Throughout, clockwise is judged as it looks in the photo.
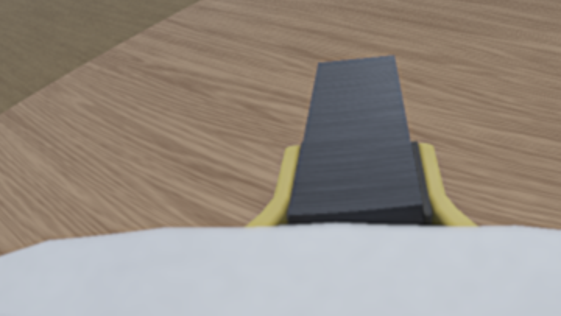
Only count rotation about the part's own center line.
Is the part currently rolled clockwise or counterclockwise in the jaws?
counterclockwise
